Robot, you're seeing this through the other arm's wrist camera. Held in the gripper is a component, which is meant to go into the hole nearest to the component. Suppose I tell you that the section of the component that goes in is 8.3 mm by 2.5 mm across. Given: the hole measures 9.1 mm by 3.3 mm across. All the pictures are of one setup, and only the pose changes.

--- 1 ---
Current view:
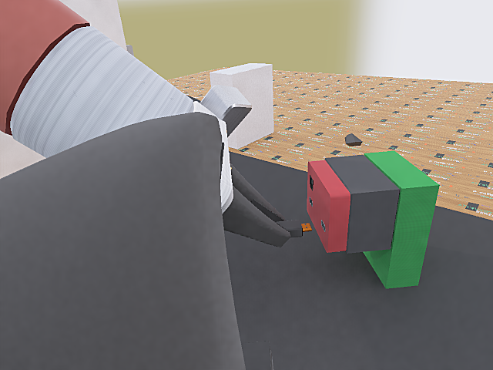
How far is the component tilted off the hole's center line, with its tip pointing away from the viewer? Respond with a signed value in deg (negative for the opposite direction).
0
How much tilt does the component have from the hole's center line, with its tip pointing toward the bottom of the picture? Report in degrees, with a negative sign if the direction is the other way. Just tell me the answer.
0

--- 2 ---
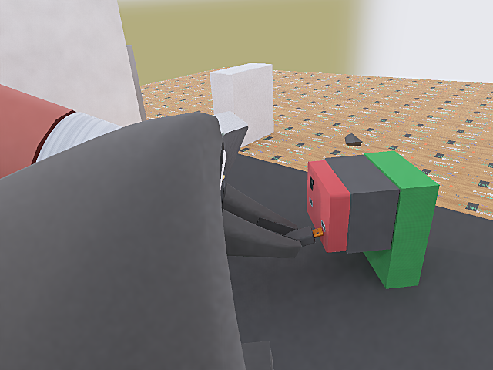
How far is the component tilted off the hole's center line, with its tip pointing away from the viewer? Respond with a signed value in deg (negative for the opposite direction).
-15
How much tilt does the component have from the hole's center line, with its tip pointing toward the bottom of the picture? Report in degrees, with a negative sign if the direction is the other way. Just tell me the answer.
-11

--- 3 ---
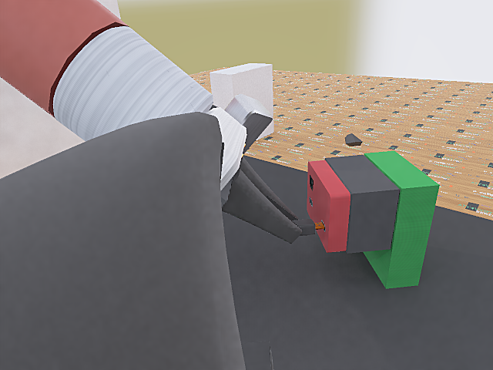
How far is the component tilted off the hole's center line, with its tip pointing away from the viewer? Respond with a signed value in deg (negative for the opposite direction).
0
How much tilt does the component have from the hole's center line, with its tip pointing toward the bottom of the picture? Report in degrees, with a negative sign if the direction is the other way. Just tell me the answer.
0

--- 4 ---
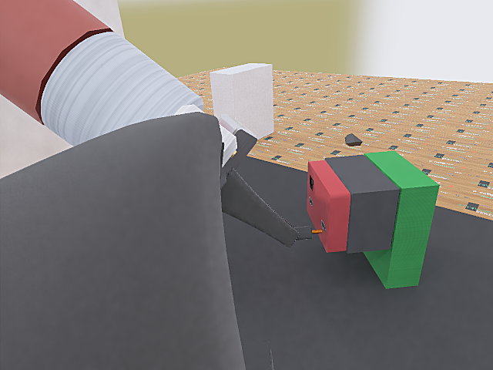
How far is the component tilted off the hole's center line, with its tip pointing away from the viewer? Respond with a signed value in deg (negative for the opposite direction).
0
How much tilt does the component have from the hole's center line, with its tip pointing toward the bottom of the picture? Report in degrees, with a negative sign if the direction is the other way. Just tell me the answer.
0

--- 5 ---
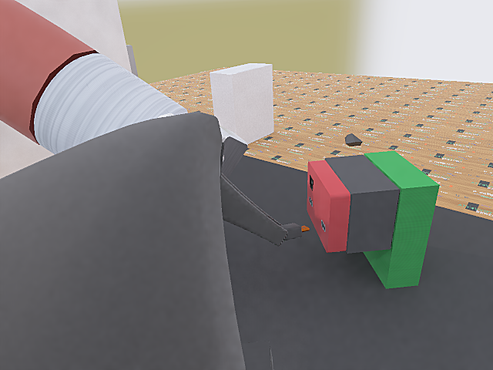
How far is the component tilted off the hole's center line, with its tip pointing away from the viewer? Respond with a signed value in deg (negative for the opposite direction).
15
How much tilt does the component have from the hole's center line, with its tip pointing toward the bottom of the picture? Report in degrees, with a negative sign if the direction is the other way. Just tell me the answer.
-5

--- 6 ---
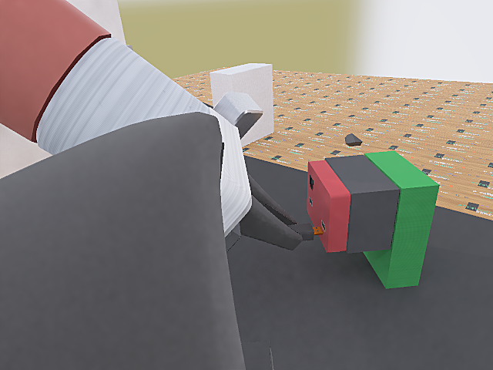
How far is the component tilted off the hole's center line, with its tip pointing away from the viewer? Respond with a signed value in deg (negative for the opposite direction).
0
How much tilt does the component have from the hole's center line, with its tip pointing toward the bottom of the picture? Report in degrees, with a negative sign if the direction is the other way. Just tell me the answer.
0

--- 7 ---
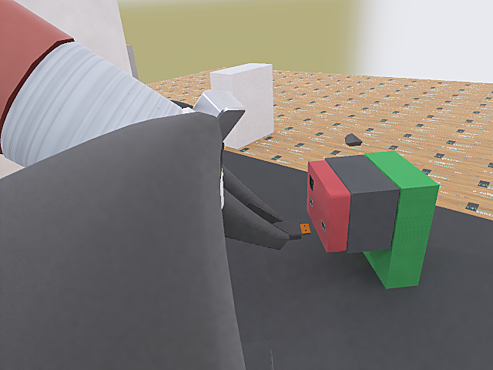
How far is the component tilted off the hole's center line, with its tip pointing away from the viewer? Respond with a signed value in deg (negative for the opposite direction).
0
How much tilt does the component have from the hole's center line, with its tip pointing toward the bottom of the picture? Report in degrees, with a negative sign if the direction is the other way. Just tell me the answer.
0
